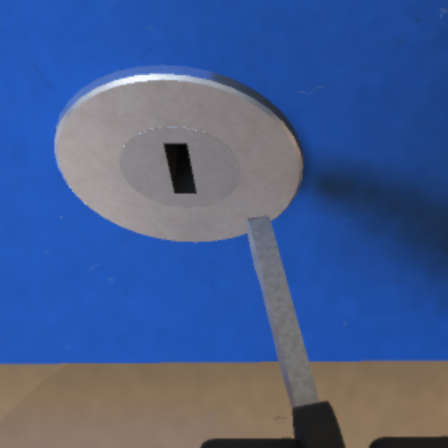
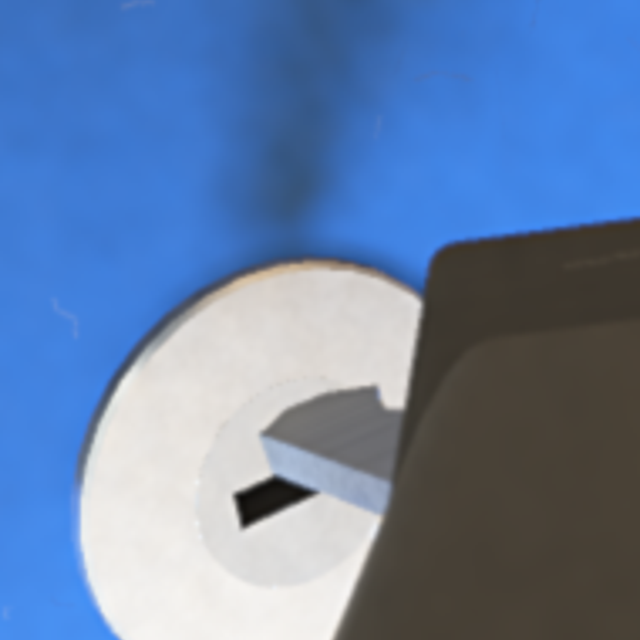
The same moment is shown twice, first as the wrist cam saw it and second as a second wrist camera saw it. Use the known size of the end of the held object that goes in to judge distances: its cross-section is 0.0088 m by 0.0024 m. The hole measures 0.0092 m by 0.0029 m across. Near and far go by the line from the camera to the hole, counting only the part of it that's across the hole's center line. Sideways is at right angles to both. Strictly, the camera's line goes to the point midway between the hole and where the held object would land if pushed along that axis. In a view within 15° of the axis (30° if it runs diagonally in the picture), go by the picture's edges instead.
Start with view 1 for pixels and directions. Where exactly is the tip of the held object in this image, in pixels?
(256, 224)
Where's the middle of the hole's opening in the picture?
(180, 169)
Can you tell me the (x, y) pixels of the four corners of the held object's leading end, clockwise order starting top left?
(245, 219), (266, 215), (267, 230), (247, 234)
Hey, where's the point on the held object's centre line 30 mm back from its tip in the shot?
(312, 438)
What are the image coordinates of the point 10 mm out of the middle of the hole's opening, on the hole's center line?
(176, 234)
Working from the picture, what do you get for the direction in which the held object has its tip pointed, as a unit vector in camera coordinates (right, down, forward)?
[-0.24, -0.85, 0.46]
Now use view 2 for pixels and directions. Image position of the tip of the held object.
(311, 418)
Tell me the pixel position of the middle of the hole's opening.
(296, 484)
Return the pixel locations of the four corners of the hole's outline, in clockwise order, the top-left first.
(231, 493), (351, 438), (359, 474), (241, 530)
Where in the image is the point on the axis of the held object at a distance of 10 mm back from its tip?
(378, 441)
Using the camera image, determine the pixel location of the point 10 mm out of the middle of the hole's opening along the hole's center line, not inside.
(374, 535)
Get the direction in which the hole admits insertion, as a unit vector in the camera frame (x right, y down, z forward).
[-0.62, -0.30, 0.73]
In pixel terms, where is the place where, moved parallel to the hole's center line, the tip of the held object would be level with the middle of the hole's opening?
(229, 368)
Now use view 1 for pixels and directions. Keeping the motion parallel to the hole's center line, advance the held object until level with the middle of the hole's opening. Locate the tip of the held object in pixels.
(258, 154)
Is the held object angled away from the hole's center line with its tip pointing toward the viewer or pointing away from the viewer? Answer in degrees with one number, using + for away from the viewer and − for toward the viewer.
6
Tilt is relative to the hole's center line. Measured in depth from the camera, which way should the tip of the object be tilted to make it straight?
Toward the camera
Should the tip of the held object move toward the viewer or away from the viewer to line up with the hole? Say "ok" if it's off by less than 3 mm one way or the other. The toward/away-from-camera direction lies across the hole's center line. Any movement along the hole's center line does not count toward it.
away
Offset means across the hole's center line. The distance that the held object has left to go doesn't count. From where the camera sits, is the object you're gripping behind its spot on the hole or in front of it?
In front
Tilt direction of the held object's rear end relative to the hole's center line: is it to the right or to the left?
right
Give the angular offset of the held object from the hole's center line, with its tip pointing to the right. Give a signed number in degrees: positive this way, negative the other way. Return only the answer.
-12
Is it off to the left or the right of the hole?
right
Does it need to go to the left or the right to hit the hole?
left
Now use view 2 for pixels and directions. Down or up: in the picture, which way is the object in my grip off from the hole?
up
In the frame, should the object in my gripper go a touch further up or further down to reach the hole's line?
down
